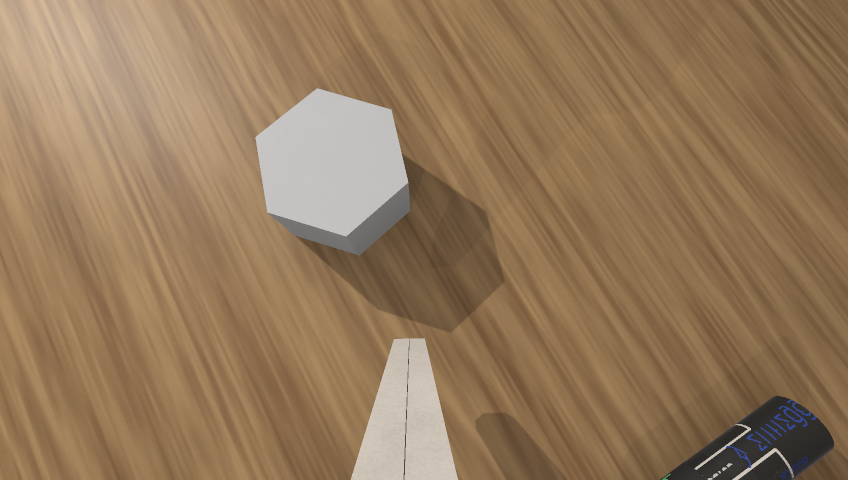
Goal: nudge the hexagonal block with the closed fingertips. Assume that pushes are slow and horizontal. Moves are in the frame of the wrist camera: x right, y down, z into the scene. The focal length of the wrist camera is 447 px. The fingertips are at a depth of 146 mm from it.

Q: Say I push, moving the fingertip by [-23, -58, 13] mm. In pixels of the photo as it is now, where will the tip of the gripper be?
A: [345, 175]

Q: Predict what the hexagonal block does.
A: It slides along with almost no turn.

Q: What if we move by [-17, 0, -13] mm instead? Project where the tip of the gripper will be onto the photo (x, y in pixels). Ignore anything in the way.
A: [352, 355]

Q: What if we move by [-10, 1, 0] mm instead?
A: [379, 349]
